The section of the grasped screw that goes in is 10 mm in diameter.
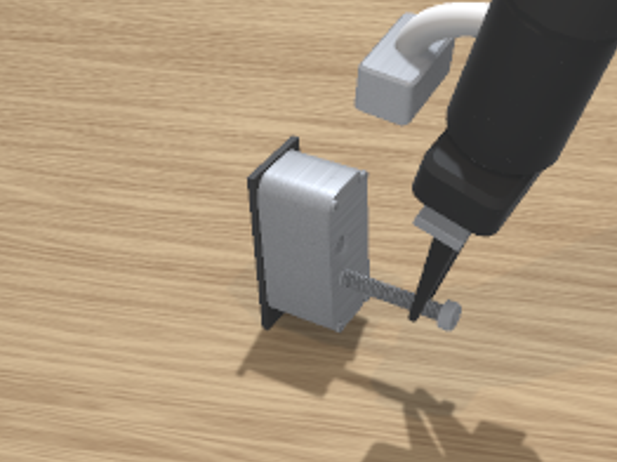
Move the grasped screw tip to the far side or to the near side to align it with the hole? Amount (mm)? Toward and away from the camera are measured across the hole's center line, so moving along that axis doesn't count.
Hard to tell from this view: somewhere between 7.0 mm to the near side and 6.0 mm to the far side. I'd look again from closer, or from another side.
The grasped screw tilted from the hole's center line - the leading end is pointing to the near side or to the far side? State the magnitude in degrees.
near side, 1°
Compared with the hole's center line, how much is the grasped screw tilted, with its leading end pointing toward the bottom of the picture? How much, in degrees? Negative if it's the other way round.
-1
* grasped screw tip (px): [343, 276]
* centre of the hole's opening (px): [342, 246]
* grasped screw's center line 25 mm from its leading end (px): [384, 291]
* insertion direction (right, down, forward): [-0.84, -0.32, 0.44]
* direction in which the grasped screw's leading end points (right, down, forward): [-0.84, -0.34, 0.42]
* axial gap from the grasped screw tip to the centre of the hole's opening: 4.2 mm
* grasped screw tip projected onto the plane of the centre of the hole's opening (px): [336, 274]
